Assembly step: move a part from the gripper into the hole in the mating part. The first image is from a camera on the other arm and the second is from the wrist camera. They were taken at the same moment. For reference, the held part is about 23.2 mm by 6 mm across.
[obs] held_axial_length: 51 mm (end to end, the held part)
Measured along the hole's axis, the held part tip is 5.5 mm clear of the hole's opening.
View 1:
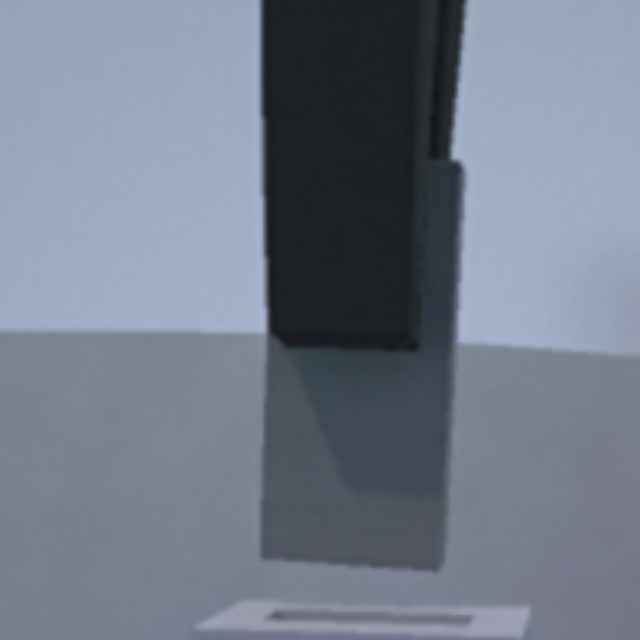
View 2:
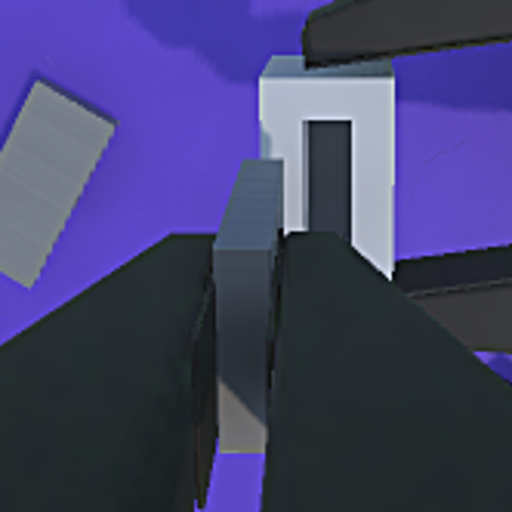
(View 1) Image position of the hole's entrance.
[369, 617]
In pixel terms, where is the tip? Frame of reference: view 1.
[352, 561]
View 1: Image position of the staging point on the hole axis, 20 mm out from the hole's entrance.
[368, 449]
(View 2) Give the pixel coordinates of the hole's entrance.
[327, 198]
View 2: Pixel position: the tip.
[264, 233]
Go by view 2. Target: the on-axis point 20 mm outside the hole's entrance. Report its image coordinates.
[323, 238]
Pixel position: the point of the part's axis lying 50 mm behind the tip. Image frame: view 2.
[244, 351]
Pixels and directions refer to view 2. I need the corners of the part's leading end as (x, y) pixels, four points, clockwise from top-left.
[243, 158], [283, 158], [284, 306], [245, 306]
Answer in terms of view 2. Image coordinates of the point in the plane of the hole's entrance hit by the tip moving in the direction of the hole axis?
[267, 222]
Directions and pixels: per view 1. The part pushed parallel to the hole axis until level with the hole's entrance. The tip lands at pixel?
[353, 604]
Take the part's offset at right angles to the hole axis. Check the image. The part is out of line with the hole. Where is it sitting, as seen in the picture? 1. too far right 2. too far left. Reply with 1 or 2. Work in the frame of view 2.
2
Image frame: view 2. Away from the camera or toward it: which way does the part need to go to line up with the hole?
toward
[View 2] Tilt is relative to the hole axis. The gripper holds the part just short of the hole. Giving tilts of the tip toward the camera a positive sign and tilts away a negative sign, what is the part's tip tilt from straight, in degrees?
-4°
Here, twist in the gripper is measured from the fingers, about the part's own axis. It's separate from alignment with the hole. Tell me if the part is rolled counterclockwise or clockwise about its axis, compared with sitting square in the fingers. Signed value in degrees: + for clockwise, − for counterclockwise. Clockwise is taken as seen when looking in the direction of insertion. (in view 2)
0
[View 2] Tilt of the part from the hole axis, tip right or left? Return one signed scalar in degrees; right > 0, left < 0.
-2
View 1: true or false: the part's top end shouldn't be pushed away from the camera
false
